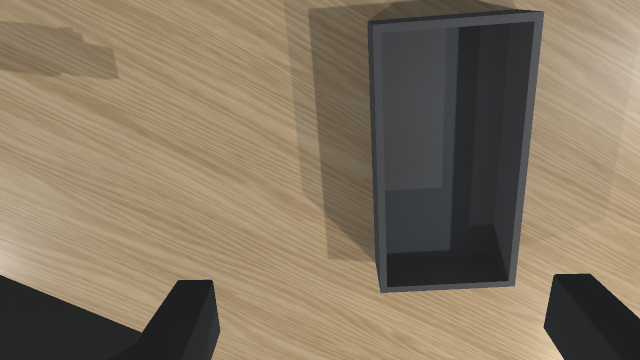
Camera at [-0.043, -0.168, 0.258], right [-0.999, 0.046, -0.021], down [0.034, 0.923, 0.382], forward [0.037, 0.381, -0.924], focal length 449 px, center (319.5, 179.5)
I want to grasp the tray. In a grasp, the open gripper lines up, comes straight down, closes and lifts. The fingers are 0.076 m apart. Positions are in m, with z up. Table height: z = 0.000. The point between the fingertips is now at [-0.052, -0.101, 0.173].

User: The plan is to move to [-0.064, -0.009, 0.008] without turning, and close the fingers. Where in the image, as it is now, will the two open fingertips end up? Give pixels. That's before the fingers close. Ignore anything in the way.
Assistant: [313, 259] and [431, 257]

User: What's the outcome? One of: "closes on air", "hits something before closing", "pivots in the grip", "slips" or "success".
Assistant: hits something before closing

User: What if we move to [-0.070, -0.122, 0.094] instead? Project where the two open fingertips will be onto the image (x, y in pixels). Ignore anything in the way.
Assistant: [306, 124] and [511, 119]

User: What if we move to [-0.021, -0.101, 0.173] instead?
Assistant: [86, 310] and [410, 305]
